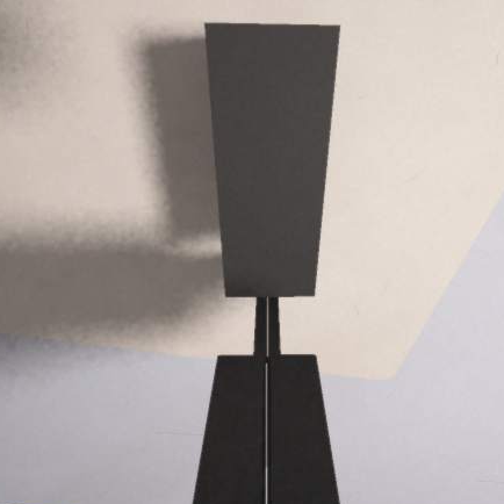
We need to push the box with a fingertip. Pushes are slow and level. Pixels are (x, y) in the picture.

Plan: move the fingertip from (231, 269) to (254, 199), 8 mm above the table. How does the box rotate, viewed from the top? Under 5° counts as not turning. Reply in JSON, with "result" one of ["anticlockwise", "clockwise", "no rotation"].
{"result": "no rotation"}

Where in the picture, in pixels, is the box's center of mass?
(270, 162)
